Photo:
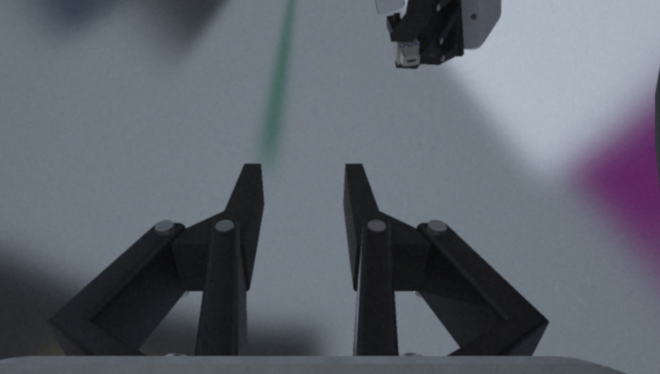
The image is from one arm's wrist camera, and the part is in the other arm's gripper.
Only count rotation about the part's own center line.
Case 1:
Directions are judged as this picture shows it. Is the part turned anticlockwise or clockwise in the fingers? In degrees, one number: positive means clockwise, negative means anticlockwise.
10
